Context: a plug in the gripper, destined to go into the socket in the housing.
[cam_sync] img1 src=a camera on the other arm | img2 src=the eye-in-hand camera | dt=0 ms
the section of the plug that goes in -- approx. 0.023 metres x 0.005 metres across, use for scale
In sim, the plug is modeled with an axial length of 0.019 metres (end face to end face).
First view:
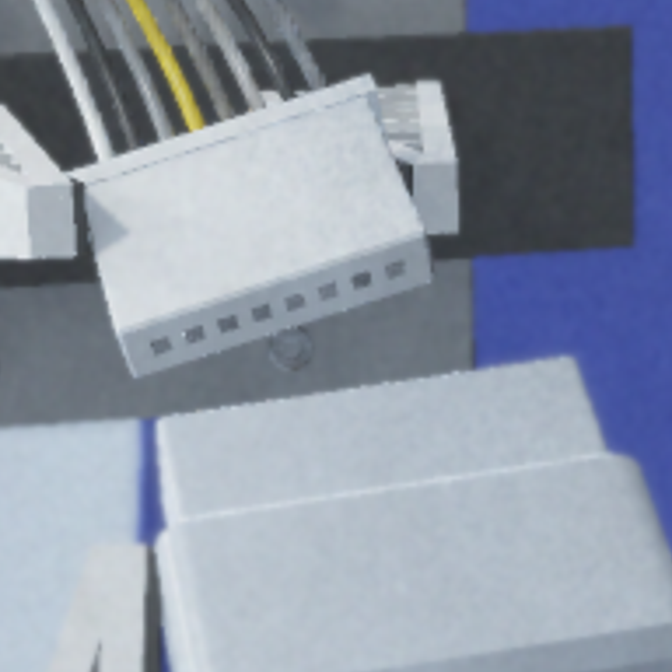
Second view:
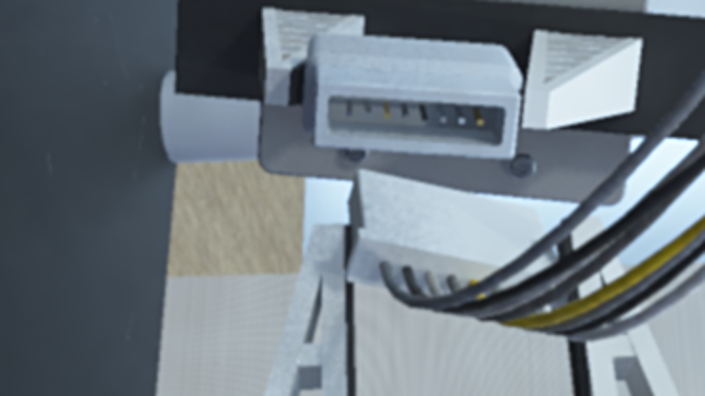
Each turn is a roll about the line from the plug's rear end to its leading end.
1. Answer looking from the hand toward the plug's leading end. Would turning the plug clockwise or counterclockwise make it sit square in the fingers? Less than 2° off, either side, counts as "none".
counterclockwise
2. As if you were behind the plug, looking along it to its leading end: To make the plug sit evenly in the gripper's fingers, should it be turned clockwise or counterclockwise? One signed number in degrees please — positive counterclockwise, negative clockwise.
16
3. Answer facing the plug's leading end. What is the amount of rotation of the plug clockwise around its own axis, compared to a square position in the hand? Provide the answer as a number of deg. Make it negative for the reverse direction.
-16
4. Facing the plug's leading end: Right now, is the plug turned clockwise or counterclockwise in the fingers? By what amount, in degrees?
counterclockwise, 16°
